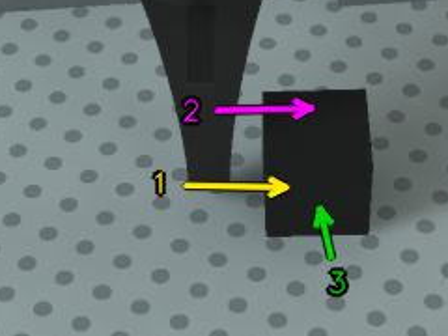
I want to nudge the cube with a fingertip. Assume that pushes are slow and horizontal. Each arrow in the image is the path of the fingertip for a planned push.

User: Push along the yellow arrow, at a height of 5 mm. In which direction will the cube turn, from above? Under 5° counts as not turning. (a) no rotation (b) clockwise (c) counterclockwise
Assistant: a
